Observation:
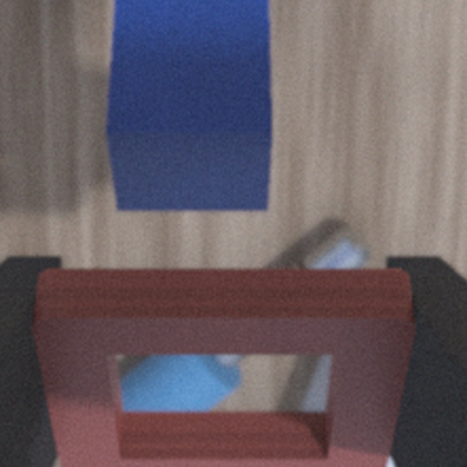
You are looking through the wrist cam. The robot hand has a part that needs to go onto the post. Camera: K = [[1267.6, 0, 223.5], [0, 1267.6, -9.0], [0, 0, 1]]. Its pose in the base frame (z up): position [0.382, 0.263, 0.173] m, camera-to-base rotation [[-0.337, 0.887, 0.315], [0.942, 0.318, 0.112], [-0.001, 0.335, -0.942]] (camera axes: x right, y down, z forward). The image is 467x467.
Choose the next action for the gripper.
Tilt the part's back end 8 degrees away from the viewer, pivoting on its leading end. Move the part 2.9 mm to the left and 5.1 mm toward the viewer. Then guide it straight on.
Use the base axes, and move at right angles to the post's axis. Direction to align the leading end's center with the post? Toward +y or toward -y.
-y
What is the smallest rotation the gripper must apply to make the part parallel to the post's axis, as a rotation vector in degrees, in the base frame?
[-2, 7, 0]
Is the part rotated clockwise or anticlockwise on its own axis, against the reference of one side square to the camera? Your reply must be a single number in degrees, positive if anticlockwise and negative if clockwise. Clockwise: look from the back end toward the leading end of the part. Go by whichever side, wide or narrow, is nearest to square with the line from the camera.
0
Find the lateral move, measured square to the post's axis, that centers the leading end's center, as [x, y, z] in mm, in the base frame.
[-3.1, -4.1, 2.8]
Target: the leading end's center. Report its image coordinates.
(223,360)
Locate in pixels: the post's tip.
(191,173)
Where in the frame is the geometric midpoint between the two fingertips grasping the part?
(223,351)
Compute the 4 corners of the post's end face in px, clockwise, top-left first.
(105,131), (272,132), (268,211), (116,211)
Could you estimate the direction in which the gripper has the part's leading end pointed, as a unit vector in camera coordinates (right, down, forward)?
[0.00, -0.71, 0.71]
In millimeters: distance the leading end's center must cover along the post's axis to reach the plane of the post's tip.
14.6 mm
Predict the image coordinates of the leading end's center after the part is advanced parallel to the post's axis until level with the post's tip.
(224,202)
